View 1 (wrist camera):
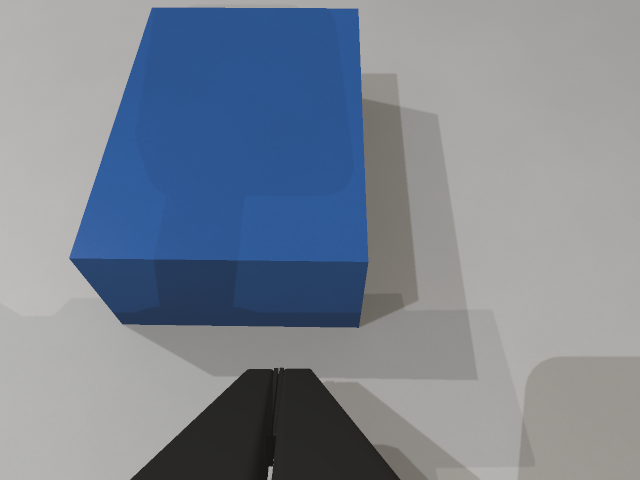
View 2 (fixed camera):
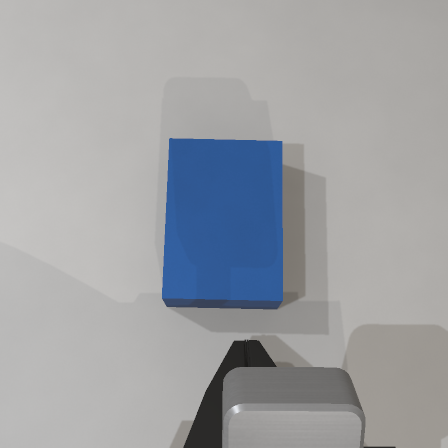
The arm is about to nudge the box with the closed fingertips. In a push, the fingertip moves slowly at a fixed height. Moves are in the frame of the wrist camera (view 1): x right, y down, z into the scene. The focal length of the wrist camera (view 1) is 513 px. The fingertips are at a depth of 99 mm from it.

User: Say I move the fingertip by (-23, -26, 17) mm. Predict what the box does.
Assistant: It slides, and turns clockwise by about 10° (seen from above).
